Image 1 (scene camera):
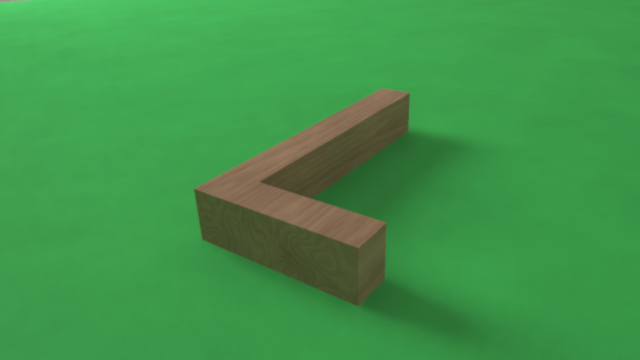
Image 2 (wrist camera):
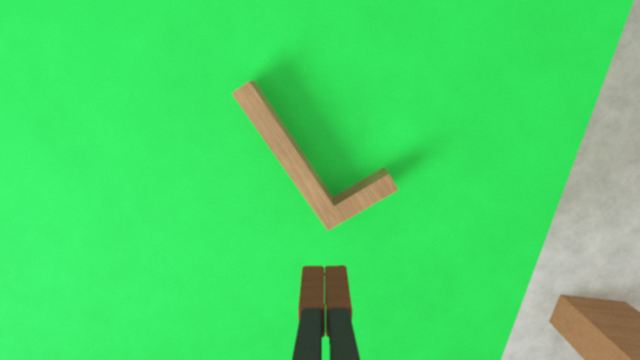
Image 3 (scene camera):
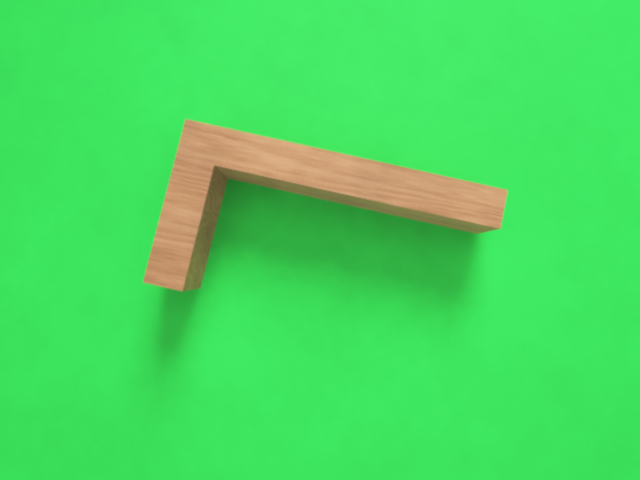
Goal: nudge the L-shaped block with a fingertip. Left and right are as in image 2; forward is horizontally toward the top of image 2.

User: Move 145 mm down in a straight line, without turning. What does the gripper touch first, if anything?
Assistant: Nothing
